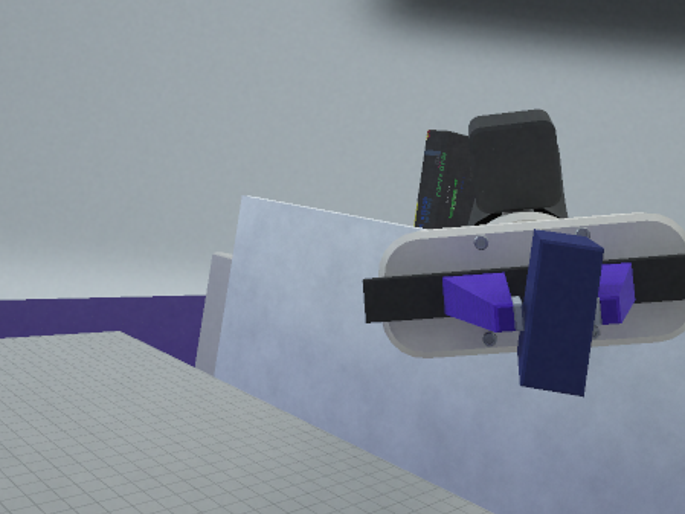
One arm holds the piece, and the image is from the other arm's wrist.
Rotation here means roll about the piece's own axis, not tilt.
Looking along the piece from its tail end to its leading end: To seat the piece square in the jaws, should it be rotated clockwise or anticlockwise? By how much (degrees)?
Clockwise, 13 degrees
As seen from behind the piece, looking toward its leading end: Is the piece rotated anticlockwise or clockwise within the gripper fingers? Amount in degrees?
Anticlockwise, 13 degrees
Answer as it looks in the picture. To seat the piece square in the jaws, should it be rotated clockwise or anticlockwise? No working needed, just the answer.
Anticlockwise
